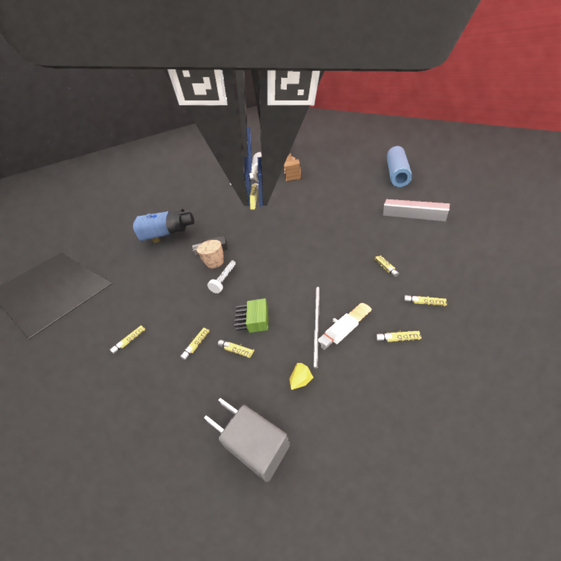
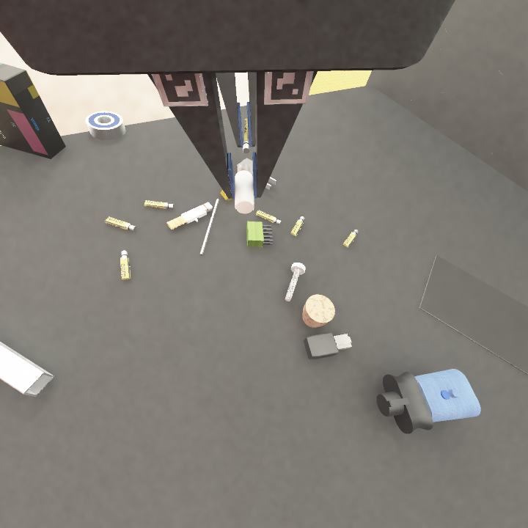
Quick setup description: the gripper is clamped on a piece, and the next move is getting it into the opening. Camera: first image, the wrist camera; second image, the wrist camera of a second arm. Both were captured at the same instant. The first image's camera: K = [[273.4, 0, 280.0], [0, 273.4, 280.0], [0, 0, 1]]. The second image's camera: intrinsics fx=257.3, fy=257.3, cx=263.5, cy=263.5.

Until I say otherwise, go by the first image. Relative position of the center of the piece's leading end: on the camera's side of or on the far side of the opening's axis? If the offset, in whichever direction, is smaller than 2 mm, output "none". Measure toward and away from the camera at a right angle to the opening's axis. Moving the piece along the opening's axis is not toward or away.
none
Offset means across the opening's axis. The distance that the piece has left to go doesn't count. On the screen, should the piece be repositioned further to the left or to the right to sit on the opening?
It should be repositioned further to the right.
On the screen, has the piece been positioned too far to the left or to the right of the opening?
It has been positioned too far to the left.
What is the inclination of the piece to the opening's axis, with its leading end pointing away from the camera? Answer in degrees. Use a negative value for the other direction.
6
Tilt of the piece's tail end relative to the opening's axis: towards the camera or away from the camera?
Towards
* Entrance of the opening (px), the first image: (259, 175)
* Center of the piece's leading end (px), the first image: (255, 187)
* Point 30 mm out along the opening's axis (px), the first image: (258, 193)
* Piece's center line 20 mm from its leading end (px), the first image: (253, 196)
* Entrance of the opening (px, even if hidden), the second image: (243, 169)
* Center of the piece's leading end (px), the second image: (246, 150)
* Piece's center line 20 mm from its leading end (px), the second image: (246, 131)
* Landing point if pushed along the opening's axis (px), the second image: (246, 169)
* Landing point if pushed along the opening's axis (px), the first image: (256, 175)
